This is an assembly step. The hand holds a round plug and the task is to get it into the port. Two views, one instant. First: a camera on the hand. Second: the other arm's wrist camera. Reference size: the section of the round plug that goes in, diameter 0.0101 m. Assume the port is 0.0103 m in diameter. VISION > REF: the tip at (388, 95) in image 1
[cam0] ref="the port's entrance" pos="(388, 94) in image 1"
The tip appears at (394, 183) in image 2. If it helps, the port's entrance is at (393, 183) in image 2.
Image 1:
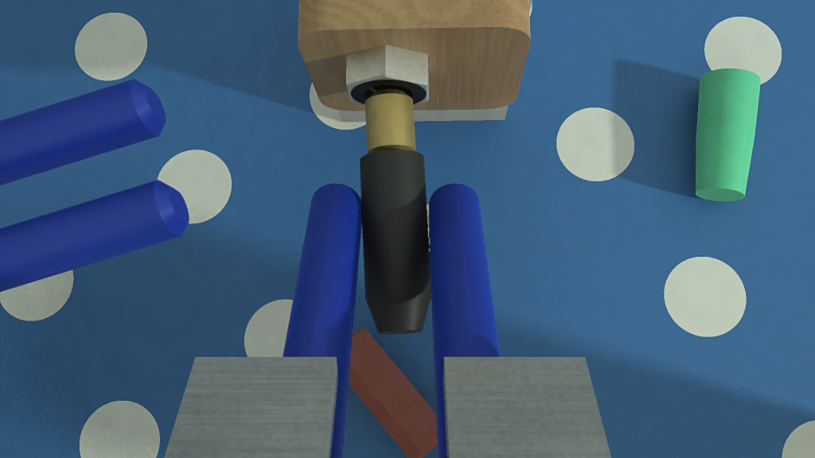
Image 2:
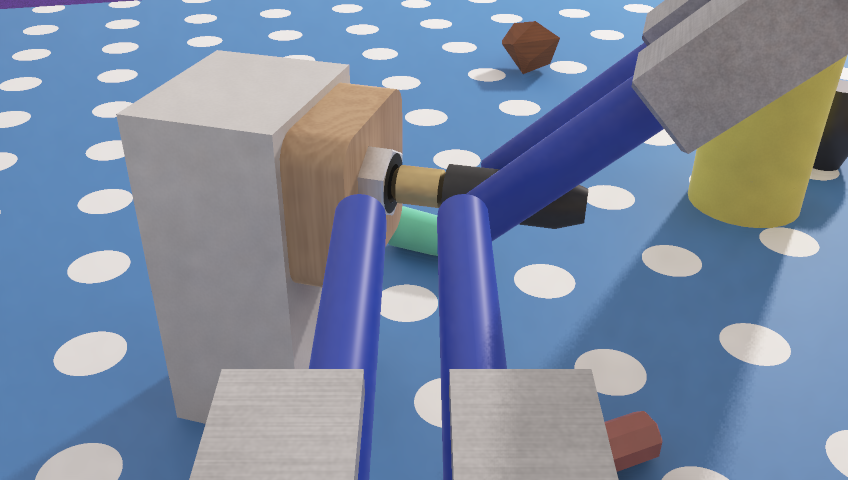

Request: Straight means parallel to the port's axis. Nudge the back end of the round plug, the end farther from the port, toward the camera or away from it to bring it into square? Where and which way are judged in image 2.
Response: Toward the camera

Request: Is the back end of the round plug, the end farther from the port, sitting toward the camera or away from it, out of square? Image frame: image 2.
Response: Away from it
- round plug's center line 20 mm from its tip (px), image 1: (393, 187)
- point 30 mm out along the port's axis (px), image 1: (387, 233)
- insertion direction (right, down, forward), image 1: [0.00, -0.98, 0.21]
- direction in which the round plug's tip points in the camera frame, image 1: [-0.05, -0.98, 0.21]
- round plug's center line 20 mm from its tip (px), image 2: (469, 192)
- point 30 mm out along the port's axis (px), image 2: (506, 199)
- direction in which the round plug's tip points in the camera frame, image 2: [-0.97, -0.13, 0.19]
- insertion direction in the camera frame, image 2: [-0.96, -0.15, 0.23]
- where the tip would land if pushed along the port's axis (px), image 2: (393, 183)
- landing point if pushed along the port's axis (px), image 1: (388, 94)
